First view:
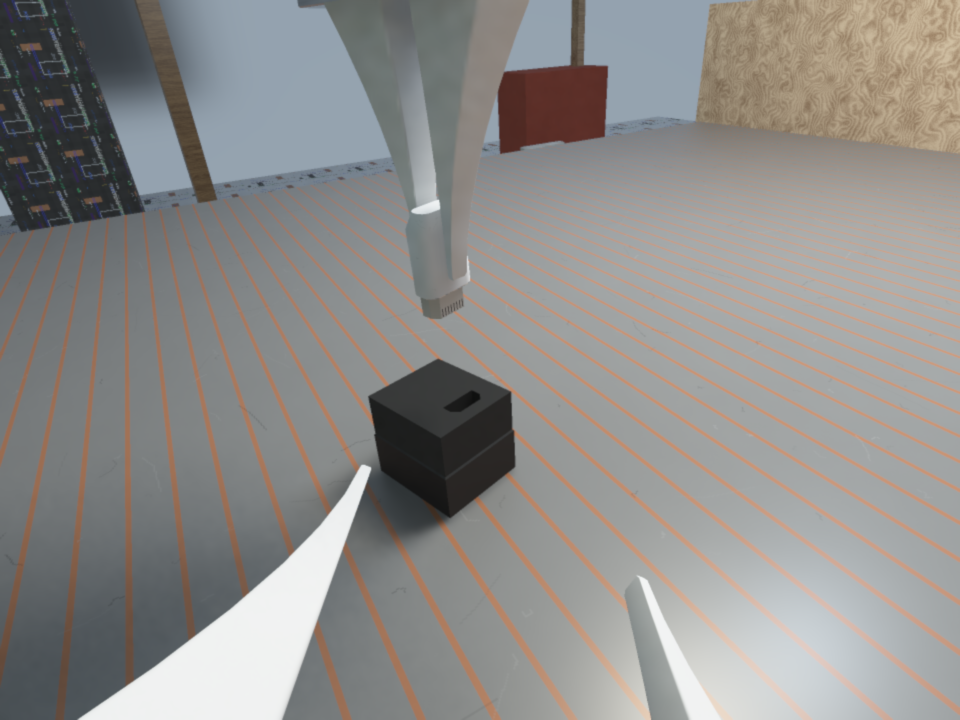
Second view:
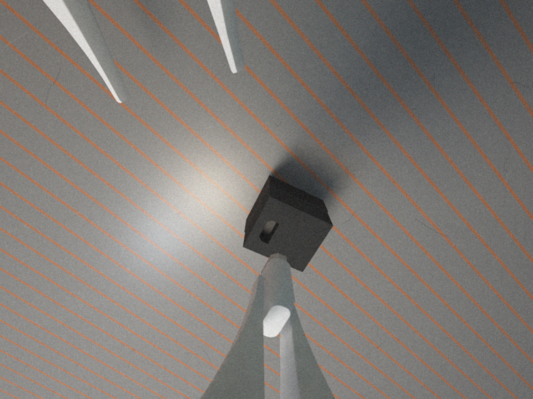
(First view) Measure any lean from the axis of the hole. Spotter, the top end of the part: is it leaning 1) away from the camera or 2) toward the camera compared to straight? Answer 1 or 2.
2
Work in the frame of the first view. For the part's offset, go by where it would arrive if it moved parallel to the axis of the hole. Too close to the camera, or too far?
Too close.
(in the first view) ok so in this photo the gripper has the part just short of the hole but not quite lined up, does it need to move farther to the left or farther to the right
farther to the right
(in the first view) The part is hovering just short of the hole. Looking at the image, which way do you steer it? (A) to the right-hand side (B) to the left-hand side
A
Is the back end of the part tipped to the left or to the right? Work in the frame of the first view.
left
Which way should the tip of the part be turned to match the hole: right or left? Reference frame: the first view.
Left
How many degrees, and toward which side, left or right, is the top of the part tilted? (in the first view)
1.6 degrees, left
